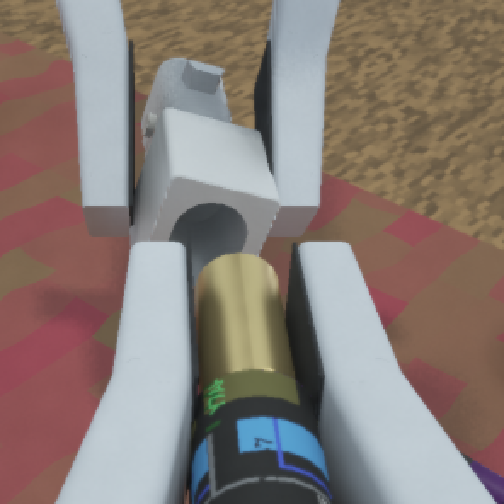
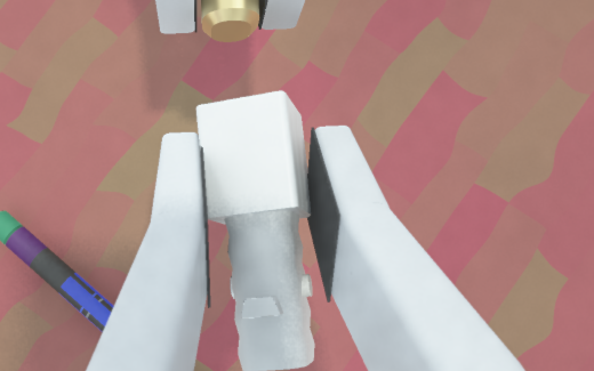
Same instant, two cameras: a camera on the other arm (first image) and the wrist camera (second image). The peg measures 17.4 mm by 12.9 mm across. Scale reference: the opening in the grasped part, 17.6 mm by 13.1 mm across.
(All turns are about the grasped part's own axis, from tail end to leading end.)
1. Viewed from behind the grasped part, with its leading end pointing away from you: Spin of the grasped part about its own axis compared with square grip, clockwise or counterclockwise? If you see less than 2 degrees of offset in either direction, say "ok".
counterclockwise

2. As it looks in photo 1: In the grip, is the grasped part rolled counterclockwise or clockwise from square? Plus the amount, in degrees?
clockwise, 17 degrees
